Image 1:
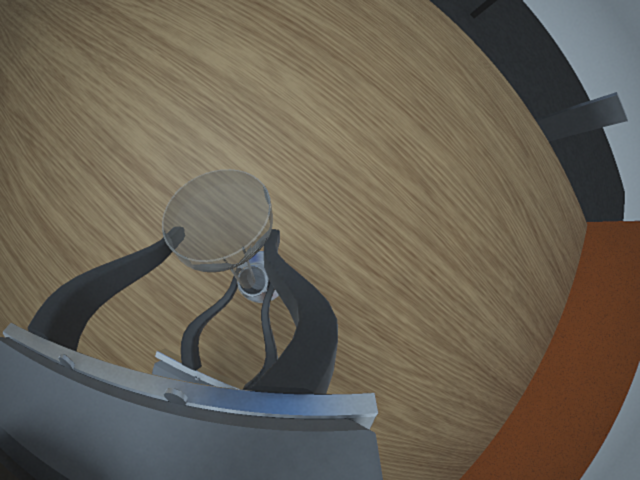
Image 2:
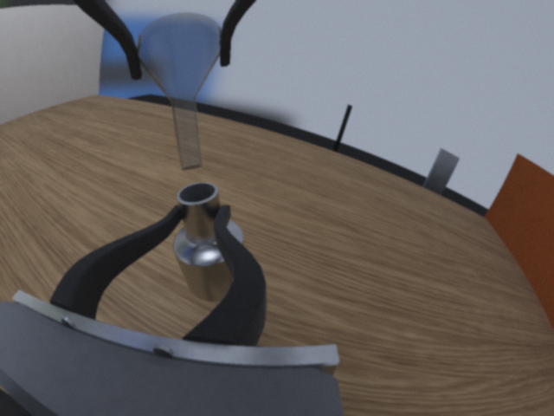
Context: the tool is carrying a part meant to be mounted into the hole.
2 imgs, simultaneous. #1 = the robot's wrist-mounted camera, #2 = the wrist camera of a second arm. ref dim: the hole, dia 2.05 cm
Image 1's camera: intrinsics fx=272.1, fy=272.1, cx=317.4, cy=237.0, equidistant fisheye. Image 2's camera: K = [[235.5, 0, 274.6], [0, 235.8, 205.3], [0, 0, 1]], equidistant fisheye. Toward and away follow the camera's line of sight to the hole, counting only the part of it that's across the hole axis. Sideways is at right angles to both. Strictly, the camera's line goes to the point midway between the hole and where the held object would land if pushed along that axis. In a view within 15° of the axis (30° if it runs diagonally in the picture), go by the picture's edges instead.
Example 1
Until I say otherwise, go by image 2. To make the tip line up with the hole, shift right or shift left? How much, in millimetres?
Right, 0.3 mm
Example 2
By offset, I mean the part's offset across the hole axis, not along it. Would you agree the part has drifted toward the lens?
No
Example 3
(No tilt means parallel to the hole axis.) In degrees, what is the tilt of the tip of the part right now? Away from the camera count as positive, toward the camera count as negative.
-29°
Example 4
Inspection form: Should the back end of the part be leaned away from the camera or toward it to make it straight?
The back end should be leaned 29° toward the camera.
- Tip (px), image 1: [247, 281]
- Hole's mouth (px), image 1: [252, 281]
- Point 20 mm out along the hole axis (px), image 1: [246, 284]
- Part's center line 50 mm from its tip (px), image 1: [229, 245]
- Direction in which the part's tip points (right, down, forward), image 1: [-0.03, 0.53, 0.85]
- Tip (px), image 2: [192, 168]
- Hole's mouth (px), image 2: [197, 192]
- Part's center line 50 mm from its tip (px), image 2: [181, 82]
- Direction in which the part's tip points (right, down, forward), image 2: [0.17, 0.98, 0.11]
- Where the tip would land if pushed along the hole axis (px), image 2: [196, 191]
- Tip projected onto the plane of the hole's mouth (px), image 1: [251, 279]
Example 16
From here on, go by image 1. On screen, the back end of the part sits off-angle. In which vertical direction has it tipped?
Up
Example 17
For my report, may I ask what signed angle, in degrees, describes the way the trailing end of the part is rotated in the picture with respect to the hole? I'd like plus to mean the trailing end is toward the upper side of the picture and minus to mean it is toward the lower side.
+29°
